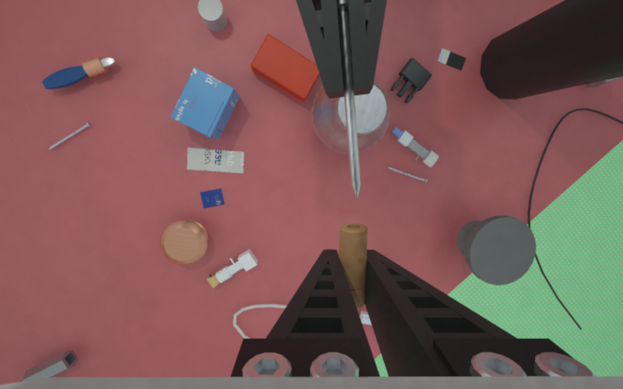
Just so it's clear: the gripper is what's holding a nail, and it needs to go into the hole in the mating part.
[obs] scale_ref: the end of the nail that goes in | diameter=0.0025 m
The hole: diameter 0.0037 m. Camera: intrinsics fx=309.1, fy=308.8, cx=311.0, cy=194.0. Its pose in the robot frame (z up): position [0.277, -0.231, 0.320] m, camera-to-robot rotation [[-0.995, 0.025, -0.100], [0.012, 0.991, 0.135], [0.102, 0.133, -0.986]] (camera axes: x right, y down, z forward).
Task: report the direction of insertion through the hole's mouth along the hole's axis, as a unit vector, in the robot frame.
[0.00, 1.00, -0.09]
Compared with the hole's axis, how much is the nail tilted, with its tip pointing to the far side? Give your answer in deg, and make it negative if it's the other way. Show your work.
If it were straight, the nail would be seen about 76° from end-on
It's seen about 77° from end-on
Its rear end leans 77 - 76 = 1° to the far side, so its tip points to the near side
Answer: -1
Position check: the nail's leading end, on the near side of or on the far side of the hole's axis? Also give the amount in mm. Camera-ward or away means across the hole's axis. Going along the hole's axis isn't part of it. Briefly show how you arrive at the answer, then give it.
Tip at (356, 198), hole at (353, 226)
Gap along the axis ≈ 8.9 mm
Pushed straight in, it lands at (355, 230)
Its miss has a component of 3.5 px to the near side
Scale that way ≈ 1.2 px/mm
Offset = 3.5 / 1.2 = 2.9 mm
Answer: 2.9 mm to the near side
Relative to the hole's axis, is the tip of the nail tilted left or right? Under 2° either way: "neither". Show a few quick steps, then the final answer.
Tip at (356, 198)
30 mm back along its center line: (347, 79)
If it were straight, that would be at (360, 77)
The difference has a component of 12.9 px left
At about 4.15 px/mm, that's 12.9 / 4.15 = 3.1 mm
Its rear end leans asin(3.1 / 30) = 6° that way, so its tip points right
Answer: right
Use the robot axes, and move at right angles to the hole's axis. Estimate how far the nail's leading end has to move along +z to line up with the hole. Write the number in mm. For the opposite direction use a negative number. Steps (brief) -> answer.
Move right ≈ -0.7 mm, along [-0.97, 0.02, 0.25]
Move to the far side ≈ 2.9 mm, along [-0.25, -0.09, -0.96]
z: -0.7 × 0.25 + 2.9 × -0.96 = -3.0 mm
Answer: -3.0
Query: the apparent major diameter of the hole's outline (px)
13
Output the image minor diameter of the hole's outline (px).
4
